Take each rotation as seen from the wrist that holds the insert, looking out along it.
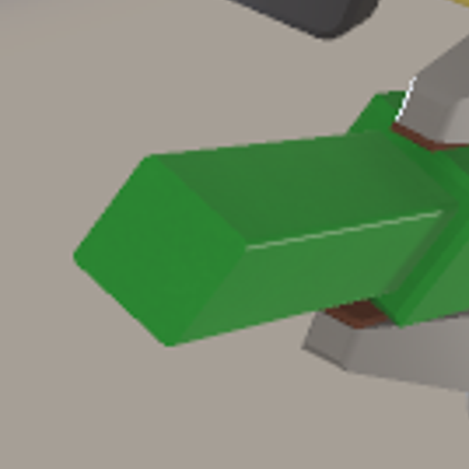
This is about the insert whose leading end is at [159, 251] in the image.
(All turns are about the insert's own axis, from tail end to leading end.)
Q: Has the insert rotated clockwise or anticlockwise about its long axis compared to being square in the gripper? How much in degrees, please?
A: 14.8° anticlockwise
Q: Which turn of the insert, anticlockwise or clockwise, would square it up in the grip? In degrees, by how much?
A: 14.8° clockwise
